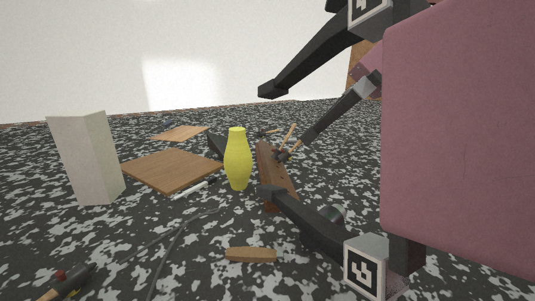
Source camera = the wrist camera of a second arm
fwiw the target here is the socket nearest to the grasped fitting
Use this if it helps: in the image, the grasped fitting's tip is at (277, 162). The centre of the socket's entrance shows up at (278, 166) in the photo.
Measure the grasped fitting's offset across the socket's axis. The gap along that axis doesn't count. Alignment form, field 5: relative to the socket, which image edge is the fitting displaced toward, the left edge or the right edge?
Left edge

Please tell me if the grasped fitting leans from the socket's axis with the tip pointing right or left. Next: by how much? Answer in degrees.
Left, 16°

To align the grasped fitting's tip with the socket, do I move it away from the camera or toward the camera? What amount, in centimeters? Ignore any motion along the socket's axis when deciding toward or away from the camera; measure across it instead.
Can't tell exactly from this view: probably between 1.20 cm toward and 0.70 cm away. I'd look again from closer, or from another side.
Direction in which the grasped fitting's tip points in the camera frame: [-0.70, 0.68, 0.23]
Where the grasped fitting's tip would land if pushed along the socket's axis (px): (276, 164)
